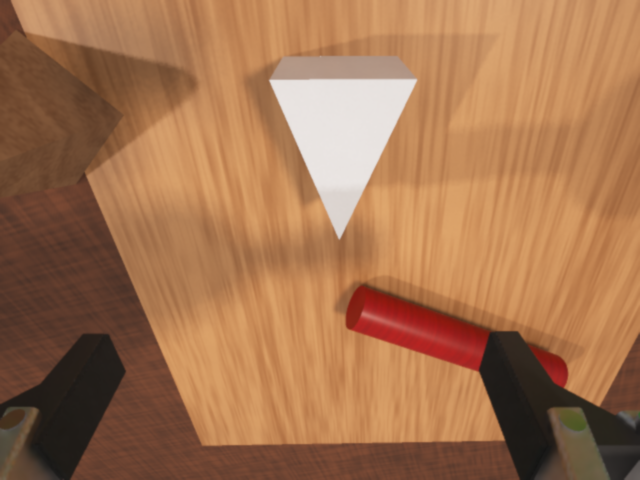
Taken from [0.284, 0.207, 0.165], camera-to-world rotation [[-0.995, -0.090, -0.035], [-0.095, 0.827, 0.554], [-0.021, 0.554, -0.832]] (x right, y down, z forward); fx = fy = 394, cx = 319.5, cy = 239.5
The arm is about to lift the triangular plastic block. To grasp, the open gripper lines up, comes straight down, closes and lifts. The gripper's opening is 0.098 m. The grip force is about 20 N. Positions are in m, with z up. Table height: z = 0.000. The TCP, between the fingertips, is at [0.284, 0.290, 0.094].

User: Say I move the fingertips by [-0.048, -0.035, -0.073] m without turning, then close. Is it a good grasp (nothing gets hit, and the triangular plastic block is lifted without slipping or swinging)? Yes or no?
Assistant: No

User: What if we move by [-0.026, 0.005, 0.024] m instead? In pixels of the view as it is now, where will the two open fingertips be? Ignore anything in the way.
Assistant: [188, 456] and [624, 458]

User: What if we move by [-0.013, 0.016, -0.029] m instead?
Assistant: [199, 321] and [478, 319]

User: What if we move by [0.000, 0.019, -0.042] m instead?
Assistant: [176, 298] and [431, 295]

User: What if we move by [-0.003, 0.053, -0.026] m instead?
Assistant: [180, 391] and [426, 390]

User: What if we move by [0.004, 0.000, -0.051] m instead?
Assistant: [169, 244] and [429, 241]

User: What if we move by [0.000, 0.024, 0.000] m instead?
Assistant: [133, 405] and [457, 405]

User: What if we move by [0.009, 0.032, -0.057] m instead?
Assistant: [168, 295] and [394, 293]
